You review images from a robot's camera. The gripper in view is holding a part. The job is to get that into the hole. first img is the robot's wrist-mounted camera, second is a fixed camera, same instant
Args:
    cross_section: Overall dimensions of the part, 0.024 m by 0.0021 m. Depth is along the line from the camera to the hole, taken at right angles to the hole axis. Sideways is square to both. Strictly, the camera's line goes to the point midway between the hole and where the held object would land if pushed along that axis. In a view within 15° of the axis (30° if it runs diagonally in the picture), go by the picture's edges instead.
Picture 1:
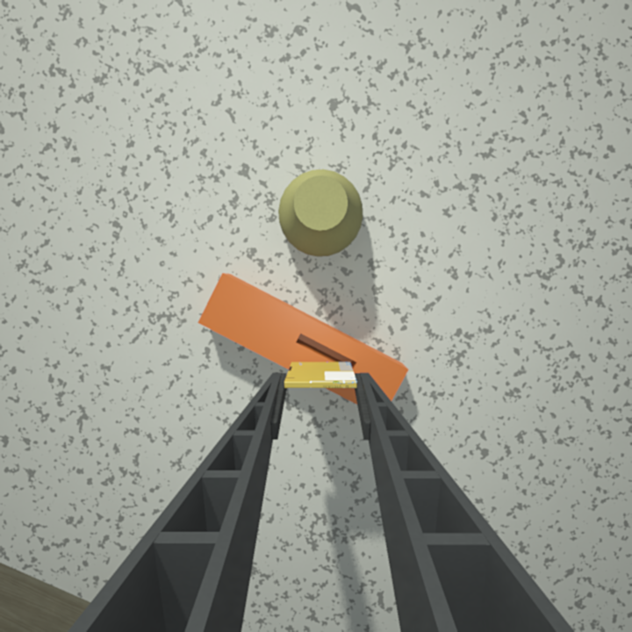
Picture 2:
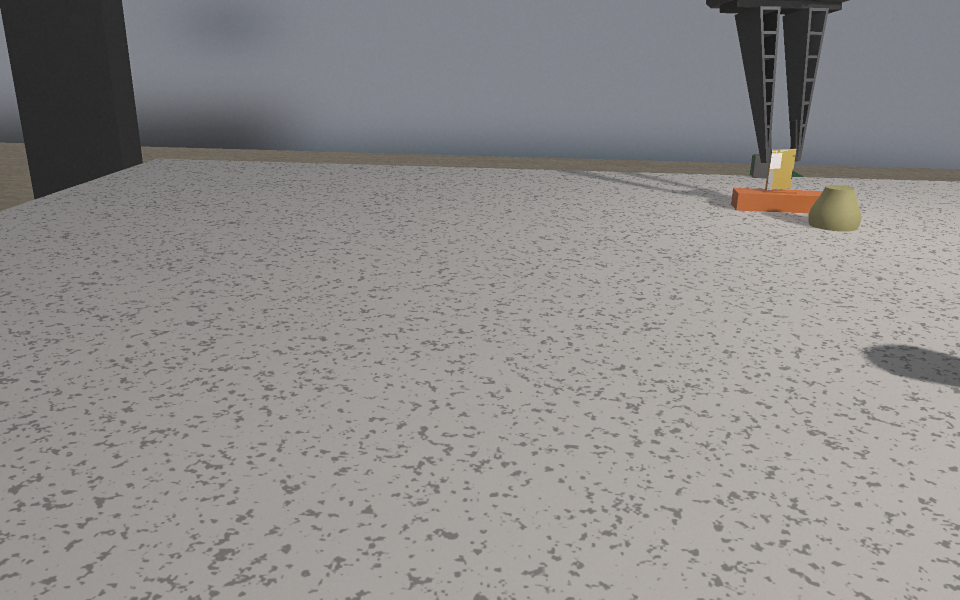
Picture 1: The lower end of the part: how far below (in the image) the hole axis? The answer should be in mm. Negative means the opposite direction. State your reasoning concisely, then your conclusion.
Leading end at [320, 364], hole at [326, 352]
Gap along the axis ≈ 1.6 mm
Pushed straight in, it lands at [320, 363]
Its miss has a component of 11.3 px down in the image
Scale that way ≈ 2.39 px/mm
Offset = 11.3 / 2.39 = 4.7 mm
So: 4.7

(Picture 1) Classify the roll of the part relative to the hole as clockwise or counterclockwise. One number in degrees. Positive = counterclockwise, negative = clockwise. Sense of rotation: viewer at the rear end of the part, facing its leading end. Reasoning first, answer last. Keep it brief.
Across its leading end, its midline runs from [291, 364] to [349, 364]
Matched to the hole, that would run from [294, 351] to [346, 377]
So it's rolled about 28° counterclockwise
So: 28

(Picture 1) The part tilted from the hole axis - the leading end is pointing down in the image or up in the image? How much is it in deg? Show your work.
Leading end at [320, 364]
30 mm back along its center line: [320, 383]
If it were straight, that would be at [320, 382]
The difference has a component of 1.2 px down in the image
At about 2.93 px/mm, that's 1.2 / 2.93 = 0.4 mm
Its rear end leans asin(0.4 / 30) = 1° that way, so its leading end points up in the image
So: 1° up
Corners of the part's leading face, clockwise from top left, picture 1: [291, 361], [349, 361], [349, 367], [291, 367]
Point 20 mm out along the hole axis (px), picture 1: [327, 361]
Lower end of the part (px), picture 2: [777, 189]
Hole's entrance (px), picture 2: [779, 192]
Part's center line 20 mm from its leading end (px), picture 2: [781, 164]
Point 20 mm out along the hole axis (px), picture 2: [783, 167]
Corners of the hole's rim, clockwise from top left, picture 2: [761, 191], [795, 192], [797, 193], [763, 192]
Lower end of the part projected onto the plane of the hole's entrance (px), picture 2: [777, 191]
